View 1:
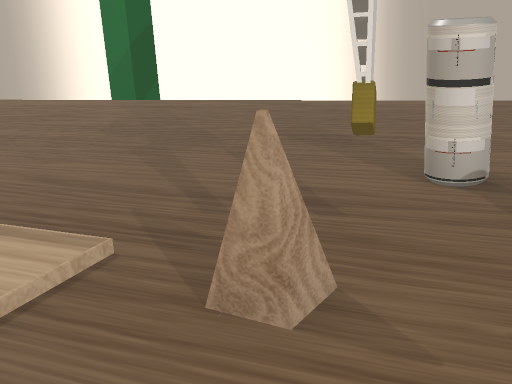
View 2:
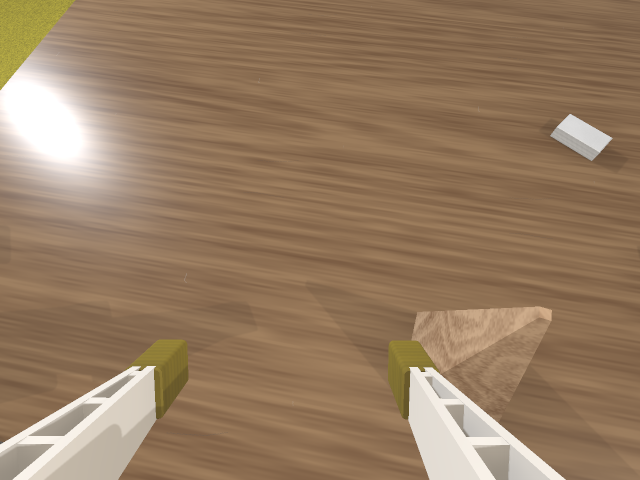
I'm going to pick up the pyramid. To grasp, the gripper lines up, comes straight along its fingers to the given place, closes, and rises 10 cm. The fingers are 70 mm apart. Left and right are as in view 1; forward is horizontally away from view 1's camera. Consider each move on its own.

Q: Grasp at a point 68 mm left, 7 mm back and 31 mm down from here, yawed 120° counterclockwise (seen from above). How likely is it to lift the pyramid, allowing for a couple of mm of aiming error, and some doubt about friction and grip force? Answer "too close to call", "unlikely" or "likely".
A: too close to call

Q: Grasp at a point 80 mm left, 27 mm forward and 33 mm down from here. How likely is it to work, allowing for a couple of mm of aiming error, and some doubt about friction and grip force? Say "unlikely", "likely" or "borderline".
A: unlikely

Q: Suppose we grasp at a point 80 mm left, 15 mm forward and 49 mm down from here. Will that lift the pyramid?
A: Yes

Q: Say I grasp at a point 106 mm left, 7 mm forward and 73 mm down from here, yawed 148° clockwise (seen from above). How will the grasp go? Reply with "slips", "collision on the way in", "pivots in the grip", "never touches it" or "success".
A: collision on the way in

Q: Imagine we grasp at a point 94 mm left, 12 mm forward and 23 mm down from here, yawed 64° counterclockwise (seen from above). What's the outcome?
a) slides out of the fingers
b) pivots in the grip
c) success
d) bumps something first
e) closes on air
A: c

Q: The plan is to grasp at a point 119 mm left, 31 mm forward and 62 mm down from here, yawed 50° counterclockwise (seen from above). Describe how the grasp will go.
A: The fingers miss it, and close on air.
